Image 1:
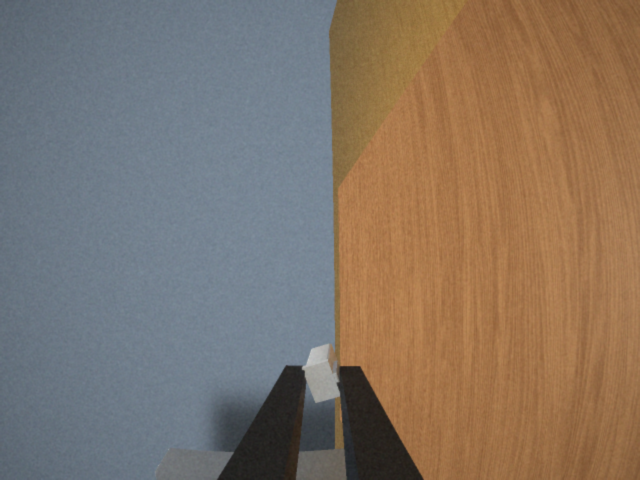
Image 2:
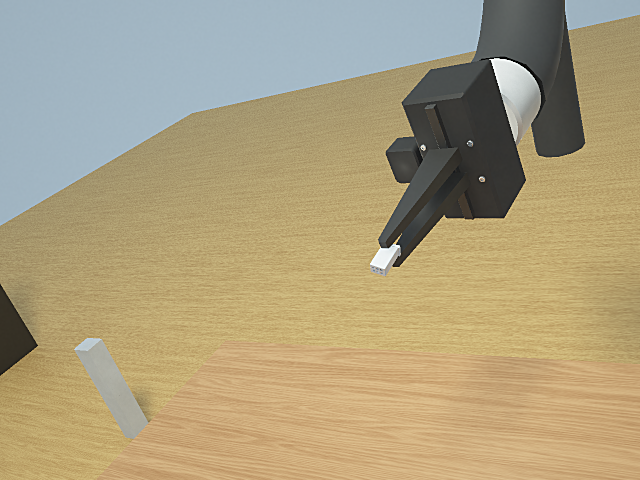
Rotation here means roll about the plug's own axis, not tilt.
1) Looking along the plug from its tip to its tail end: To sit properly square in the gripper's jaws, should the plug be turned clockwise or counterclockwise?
Counterclockwise

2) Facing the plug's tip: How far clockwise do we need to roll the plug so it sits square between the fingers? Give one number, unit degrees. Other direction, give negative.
-20

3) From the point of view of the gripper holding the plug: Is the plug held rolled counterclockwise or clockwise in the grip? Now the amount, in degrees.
20 degrees counterclockwise

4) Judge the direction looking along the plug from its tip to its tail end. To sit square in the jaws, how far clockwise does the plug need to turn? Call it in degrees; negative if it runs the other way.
-20
